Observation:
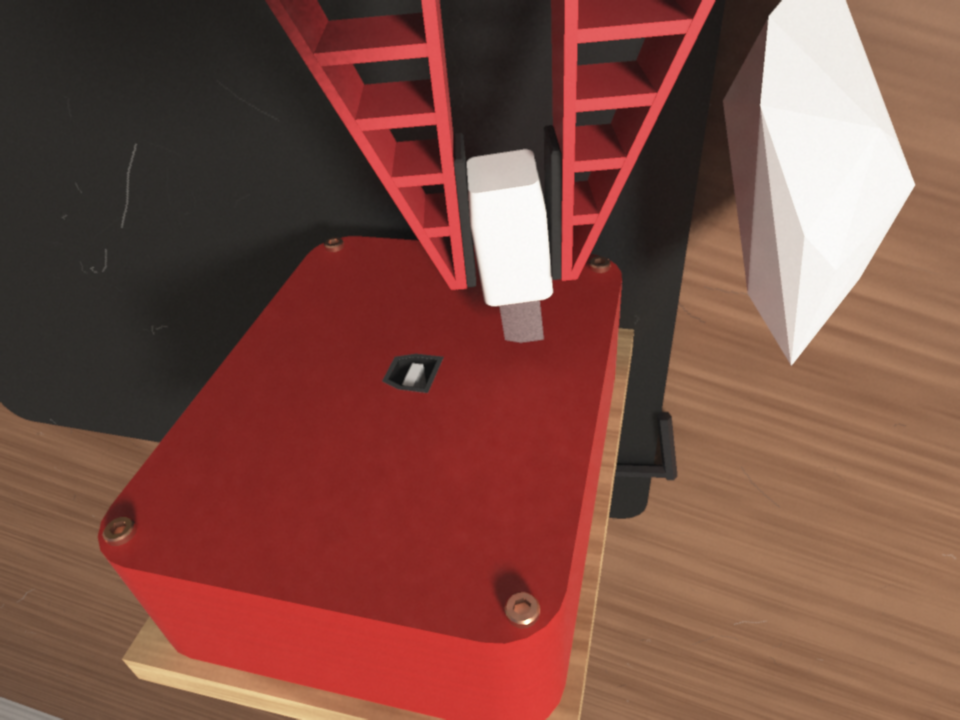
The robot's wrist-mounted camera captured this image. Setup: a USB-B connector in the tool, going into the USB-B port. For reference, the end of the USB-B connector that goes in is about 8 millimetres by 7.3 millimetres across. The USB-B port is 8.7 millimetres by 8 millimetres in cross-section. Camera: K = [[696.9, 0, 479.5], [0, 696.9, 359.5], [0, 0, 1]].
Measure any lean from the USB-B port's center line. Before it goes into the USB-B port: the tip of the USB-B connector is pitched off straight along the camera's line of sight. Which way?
Away from the lens
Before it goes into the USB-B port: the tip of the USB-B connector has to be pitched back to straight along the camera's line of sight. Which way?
Toward the lens
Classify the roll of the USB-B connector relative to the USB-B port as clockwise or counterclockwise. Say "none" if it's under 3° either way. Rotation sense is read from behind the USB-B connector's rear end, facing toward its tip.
counterclockwise
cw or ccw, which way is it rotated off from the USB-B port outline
ccw
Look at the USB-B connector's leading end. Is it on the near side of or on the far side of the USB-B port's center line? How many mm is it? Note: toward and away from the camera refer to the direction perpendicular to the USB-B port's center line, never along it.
2.5 mm to the far side
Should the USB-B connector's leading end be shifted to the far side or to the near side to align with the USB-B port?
near side
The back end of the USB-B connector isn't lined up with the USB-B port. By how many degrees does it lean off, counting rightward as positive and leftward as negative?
-4°
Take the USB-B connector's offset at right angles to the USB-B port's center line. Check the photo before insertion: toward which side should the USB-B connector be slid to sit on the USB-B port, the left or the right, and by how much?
The left, 22.5 mm
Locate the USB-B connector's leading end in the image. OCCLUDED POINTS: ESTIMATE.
(522, 327)
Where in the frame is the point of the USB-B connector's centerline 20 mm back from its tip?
(512, 248)
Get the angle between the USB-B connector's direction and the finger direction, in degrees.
8
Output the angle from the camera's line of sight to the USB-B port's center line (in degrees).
49
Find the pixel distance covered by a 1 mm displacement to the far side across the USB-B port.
3.4
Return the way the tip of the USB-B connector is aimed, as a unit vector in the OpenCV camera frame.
[0.14, 0.65, 0.74]
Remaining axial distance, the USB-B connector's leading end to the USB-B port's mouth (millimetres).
5.8 mm
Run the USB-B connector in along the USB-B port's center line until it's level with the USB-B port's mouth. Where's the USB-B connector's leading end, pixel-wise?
(523, 350)
